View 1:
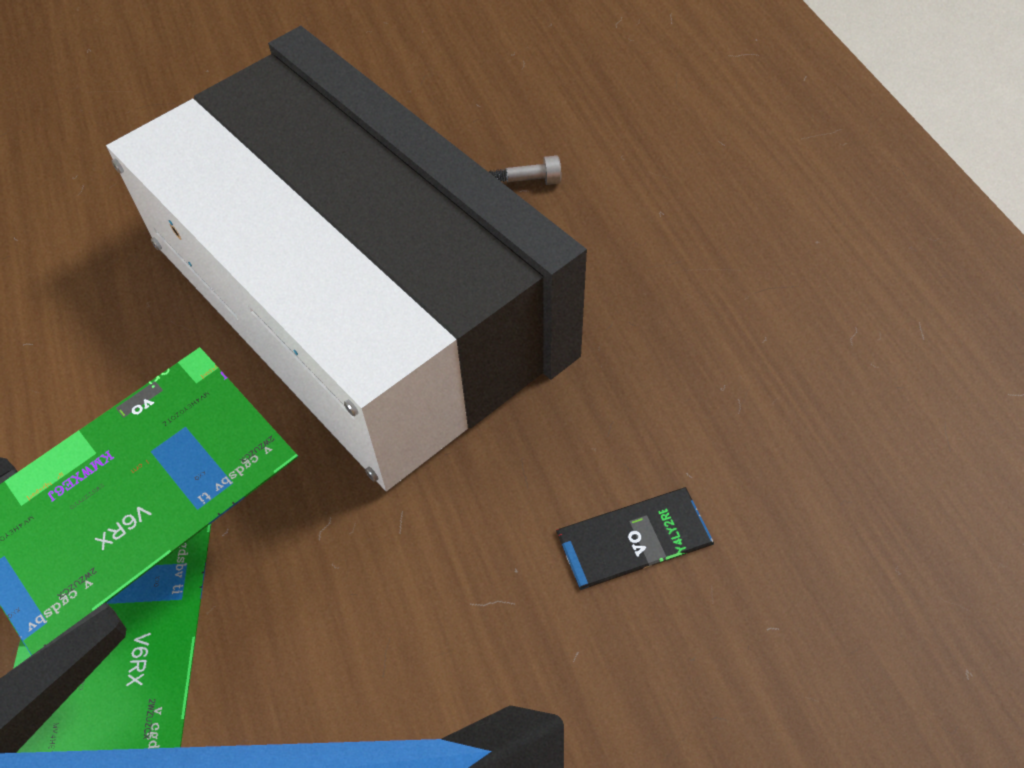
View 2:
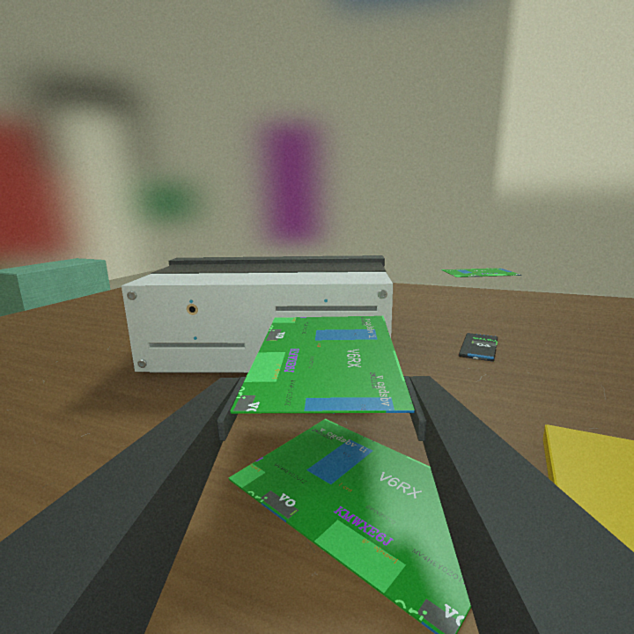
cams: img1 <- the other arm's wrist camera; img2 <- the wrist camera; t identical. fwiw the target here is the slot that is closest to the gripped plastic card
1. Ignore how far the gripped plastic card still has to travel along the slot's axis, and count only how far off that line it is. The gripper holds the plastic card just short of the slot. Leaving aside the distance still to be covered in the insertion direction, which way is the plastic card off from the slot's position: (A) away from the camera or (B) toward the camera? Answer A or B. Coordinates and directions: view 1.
B
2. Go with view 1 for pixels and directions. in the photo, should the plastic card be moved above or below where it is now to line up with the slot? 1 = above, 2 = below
1
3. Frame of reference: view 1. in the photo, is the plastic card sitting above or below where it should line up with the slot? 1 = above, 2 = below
2
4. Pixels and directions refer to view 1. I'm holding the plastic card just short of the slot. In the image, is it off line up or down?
down
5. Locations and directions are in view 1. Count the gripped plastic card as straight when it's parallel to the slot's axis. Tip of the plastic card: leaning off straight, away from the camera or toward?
Toward
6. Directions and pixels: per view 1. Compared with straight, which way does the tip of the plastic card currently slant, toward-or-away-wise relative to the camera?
Toward the camera
